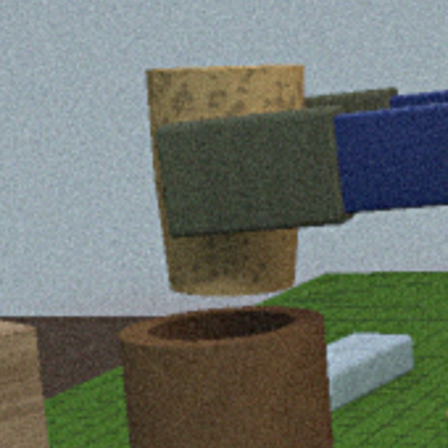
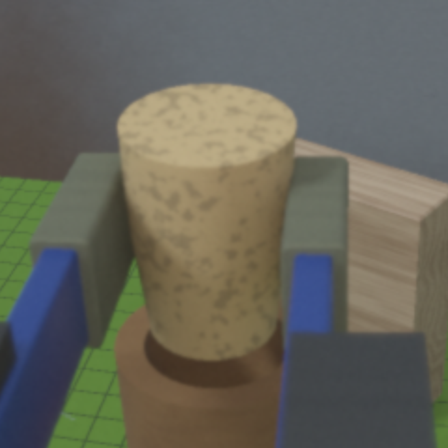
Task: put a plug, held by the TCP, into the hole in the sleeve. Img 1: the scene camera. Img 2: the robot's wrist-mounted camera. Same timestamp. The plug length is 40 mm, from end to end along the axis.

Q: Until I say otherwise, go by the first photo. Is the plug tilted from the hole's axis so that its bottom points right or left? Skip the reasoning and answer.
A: left

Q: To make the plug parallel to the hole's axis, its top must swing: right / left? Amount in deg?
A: 3 degrees left

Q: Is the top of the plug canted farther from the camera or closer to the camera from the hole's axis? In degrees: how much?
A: 0 degrees

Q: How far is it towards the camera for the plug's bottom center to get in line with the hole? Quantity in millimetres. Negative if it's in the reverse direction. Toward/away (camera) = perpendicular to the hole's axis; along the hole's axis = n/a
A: -1
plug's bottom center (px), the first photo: (232, 286)
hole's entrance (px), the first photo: (221, 325)
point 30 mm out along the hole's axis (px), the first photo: (207, 164)
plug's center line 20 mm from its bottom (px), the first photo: (228, 177)
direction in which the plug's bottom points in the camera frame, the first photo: [0.03, 0.98, 0.21]
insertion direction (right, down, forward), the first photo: [0.08, 0.97, 0.22]
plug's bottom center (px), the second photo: (213, 318)
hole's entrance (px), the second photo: (217, 342)
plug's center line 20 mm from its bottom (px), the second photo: (209, 225)
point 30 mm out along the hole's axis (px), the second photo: (209, 201)
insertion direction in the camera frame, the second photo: [-0.04, 0.92, 0.39]
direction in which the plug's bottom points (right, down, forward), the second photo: [-0.06, 0.90, 0.43]
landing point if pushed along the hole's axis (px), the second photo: (215, 351)
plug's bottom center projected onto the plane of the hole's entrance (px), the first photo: (235, 325)

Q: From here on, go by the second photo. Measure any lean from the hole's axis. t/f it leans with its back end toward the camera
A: true

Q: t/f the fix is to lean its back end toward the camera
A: false
